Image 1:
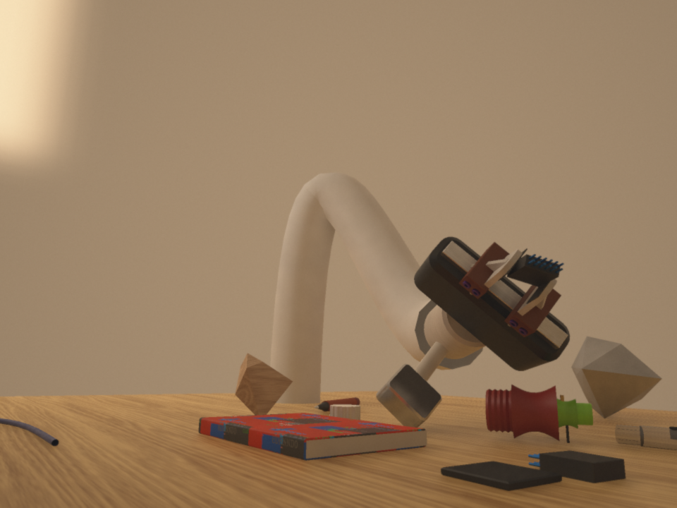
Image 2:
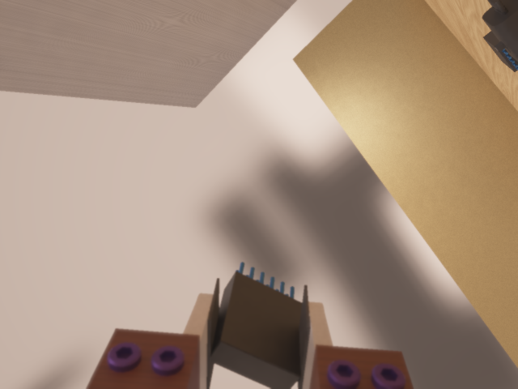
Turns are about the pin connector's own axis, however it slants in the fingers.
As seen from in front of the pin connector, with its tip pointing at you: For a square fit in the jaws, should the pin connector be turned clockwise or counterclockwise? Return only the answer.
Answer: Clockwise

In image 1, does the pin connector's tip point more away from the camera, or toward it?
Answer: Toward

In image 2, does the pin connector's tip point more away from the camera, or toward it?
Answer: Away

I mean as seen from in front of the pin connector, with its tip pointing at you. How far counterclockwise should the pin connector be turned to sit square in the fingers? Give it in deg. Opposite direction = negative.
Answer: -25
